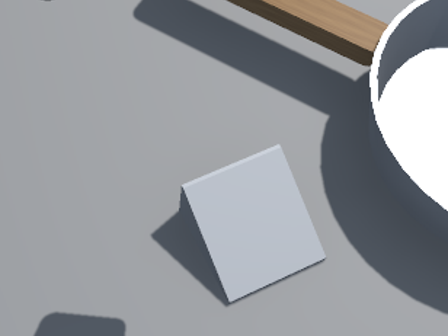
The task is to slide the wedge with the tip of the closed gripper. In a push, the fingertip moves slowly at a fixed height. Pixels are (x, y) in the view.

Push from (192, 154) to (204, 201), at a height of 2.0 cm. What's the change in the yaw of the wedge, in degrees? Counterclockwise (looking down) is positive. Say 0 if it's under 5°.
27
